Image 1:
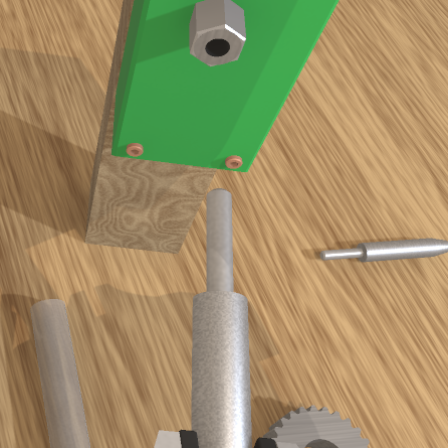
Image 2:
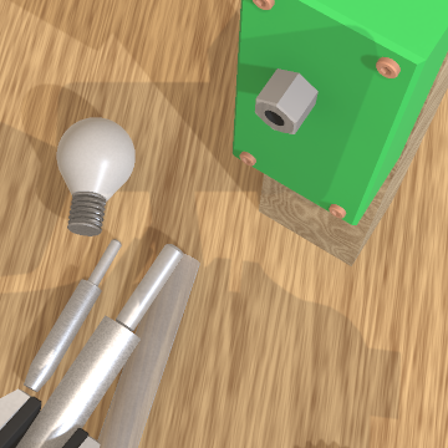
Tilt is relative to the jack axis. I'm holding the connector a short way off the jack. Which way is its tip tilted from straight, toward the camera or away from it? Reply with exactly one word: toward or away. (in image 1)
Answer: toward
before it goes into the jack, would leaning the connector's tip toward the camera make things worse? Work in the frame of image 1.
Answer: yes
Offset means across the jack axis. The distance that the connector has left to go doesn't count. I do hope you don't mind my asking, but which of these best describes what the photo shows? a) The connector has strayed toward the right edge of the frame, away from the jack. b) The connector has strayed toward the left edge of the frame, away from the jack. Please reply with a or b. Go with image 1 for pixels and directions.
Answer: b
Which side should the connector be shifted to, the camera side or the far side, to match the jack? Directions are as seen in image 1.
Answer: The far side, 0.9 mm.
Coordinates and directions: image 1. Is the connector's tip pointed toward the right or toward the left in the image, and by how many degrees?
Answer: Toward the right, 2°
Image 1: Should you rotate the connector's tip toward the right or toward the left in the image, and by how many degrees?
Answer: Toward the left, 2°
